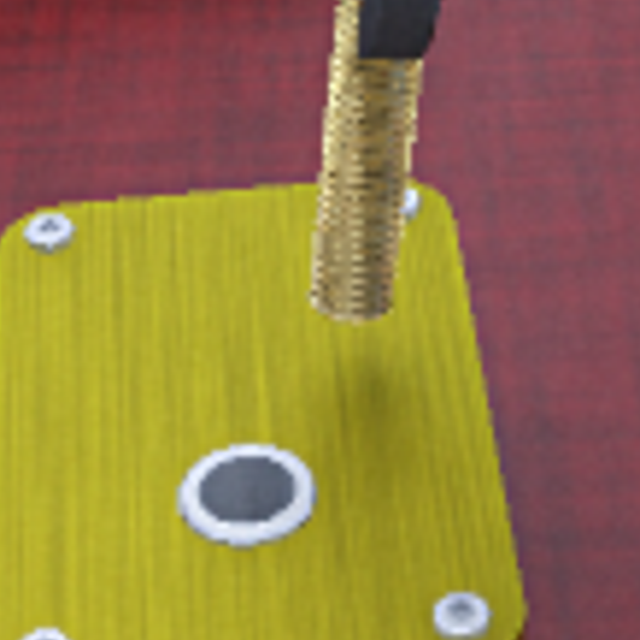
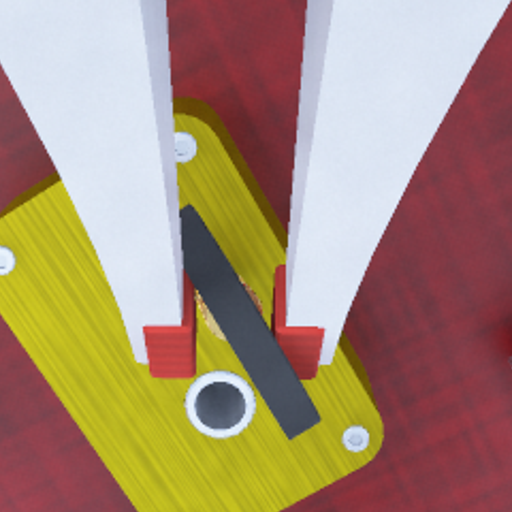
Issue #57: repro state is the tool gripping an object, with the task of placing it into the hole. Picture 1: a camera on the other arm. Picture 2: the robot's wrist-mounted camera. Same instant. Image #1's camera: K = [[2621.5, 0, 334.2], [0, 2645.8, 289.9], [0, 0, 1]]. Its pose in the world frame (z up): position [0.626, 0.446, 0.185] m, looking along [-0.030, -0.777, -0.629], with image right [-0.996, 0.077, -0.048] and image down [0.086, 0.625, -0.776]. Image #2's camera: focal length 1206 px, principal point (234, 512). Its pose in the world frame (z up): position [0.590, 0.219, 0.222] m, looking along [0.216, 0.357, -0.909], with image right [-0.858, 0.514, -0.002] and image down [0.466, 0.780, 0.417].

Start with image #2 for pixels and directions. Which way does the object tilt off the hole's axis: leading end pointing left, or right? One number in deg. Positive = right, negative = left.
-4
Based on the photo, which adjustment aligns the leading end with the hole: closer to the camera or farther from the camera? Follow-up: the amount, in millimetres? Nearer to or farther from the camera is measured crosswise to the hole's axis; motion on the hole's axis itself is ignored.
21.4 mm farther
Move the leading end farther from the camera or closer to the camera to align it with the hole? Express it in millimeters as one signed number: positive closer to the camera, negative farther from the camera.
-21.4
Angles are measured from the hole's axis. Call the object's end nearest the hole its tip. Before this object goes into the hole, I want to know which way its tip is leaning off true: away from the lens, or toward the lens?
Away from the lens
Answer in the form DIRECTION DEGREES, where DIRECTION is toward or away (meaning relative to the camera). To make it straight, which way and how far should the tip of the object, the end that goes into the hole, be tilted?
toward 9
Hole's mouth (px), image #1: (246, 489)
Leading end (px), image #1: (350, 301)
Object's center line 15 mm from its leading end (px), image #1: (366, 161)
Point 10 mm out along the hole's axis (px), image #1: (238, 403)
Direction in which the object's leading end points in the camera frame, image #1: [-0.09, 0.83, 0.55]
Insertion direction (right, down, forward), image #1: [0.05, 0.78, 0.63]
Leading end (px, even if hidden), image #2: (218, 289)
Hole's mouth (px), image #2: (220, 406)
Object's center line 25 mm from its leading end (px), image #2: (229, 307)
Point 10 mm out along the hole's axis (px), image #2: (219, 426)
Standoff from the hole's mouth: 5.0 mm
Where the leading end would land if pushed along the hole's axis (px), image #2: (218, 282)
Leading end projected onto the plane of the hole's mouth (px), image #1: (352, 343)
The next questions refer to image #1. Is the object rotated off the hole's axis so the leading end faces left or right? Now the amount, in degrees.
8° left
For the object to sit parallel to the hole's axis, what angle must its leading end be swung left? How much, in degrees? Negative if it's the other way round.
-8
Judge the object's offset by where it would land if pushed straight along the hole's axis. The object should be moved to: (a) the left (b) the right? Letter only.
a
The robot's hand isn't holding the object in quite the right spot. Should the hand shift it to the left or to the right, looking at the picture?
It should shift it to the left.
